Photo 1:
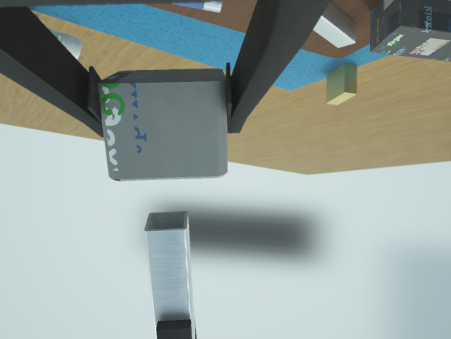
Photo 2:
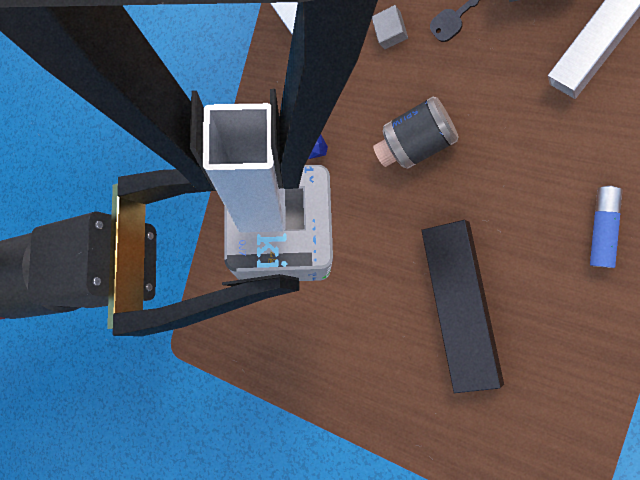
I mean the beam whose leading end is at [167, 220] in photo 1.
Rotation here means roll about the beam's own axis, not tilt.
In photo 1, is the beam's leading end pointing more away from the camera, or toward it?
toward

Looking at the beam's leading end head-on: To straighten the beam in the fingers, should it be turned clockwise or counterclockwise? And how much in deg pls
0°
